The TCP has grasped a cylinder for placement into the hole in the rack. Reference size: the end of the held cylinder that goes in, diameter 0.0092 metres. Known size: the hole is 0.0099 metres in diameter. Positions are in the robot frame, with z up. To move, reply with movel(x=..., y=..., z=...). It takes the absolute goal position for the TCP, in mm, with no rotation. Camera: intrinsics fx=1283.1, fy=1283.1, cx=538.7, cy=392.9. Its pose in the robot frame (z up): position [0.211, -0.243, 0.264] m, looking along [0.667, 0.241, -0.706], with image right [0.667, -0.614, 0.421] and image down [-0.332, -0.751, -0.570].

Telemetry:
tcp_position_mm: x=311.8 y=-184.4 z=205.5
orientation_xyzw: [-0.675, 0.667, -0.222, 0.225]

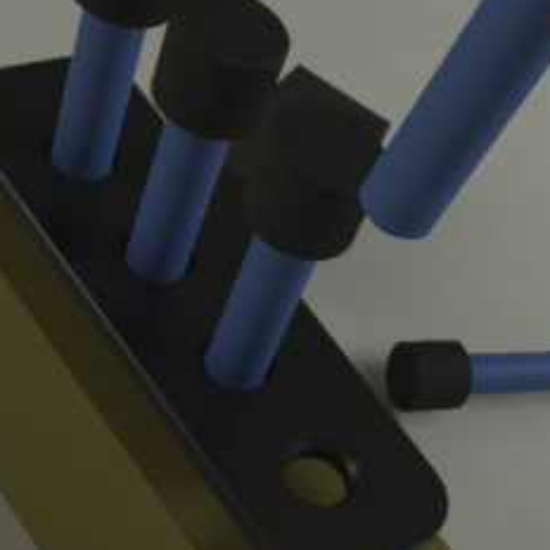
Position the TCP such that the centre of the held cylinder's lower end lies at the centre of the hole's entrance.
movel(x=321.1, y=-187.8, z=148.3)

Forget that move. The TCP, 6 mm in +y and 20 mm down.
movel(x=311.8, y=-178.4, z=185.5)
